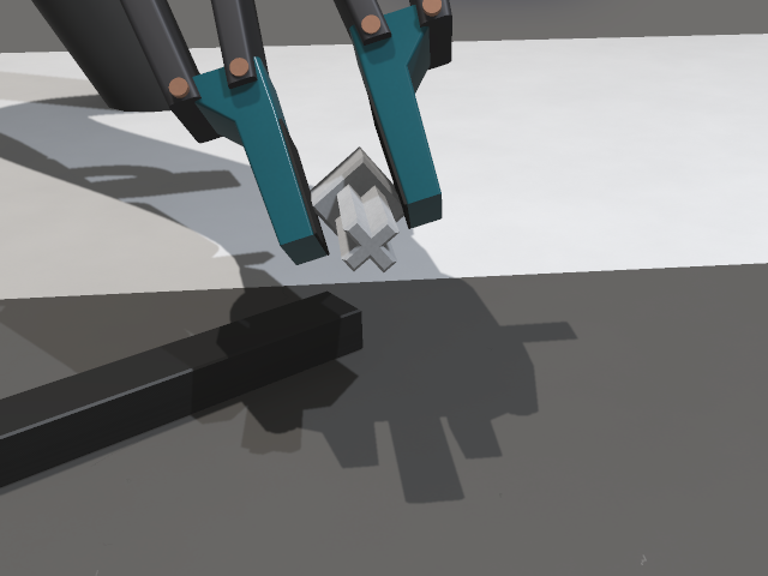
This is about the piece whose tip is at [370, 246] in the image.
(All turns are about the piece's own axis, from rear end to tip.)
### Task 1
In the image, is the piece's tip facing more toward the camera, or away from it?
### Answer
Toward
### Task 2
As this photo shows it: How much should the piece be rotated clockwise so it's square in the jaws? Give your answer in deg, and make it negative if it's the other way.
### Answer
+23.9
